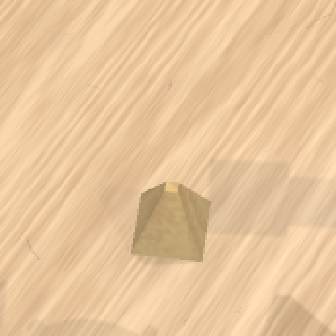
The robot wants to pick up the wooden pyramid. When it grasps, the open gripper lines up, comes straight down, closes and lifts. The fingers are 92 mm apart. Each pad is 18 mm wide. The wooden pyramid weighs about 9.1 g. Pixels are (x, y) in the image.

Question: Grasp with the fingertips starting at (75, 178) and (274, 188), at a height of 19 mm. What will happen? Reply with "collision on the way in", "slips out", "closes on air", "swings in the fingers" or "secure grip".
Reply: secure grip
